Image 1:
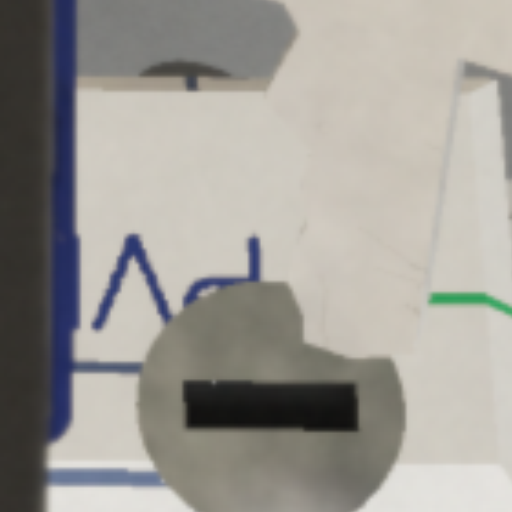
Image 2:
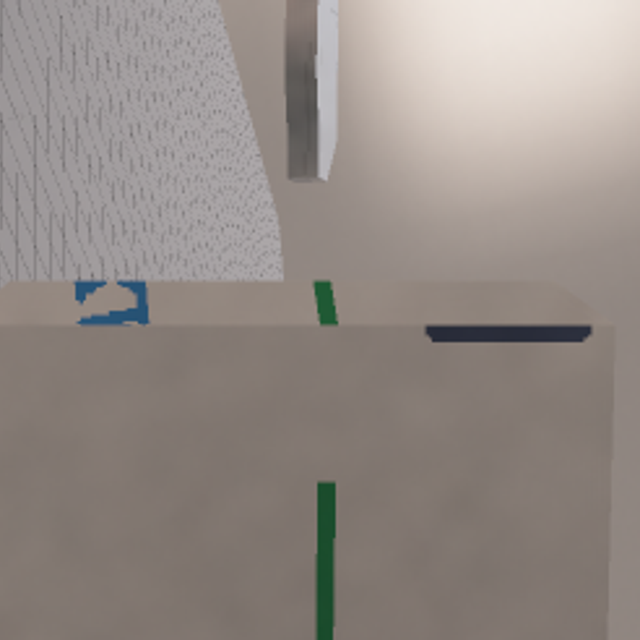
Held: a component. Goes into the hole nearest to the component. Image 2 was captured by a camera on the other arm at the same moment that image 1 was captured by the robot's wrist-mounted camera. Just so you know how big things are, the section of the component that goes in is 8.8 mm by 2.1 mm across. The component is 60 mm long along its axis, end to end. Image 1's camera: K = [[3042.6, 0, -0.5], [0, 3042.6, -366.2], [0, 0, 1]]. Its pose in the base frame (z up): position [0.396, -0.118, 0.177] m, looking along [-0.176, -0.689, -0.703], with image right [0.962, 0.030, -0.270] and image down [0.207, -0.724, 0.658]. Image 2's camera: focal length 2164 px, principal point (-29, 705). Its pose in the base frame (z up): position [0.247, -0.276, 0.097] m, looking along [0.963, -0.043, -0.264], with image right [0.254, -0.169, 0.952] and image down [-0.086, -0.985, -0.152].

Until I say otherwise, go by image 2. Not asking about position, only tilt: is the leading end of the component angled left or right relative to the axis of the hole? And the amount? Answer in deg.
0°
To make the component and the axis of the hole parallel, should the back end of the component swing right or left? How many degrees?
0°
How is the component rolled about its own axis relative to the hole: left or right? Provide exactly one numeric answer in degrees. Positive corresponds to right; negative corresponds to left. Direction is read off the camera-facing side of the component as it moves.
-21
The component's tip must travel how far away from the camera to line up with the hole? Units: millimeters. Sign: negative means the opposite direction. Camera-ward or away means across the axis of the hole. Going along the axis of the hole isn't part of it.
-2.7
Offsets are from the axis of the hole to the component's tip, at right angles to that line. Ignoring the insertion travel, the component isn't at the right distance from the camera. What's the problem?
It's too far from the camera.
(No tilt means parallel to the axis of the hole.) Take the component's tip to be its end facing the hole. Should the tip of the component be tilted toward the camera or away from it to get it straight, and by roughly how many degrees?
Toward the camera, 2°
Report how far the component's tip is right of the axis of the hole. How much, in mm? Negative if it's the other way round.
0.5
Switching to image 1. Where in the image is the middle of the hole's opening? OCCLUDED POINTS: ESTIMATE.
(270, 406)
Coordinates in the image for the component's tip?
(334, 332)
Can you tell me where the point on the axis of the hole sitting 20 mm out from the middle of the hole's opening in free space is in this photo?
(292, 247)
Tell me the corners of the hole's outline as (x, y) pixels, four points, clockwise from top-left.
(183, 380), (356, 382), (359, 431), (184, 429)
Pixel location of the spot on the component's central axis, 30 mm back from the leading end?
(362, 42)
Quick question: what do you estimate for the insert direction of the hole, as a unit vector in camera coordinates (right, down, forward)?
[0.02, 0.60, 0.80]
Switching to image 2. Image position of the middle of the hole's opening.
(296, 362)
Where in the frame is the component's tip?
(307, 179)
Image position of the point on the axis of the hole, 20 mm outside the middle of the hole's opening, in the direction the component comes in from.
(300, 44)
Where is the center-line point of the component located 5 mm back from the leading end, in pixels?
(307, 101)
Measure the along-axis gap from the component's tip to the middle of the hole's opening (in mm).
11.9 mm
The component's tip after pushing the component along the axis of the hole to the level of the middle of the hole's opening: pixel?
(304, 365)
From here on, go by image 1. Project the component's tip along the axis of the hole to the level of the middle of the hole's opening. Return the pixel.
(318, 422)
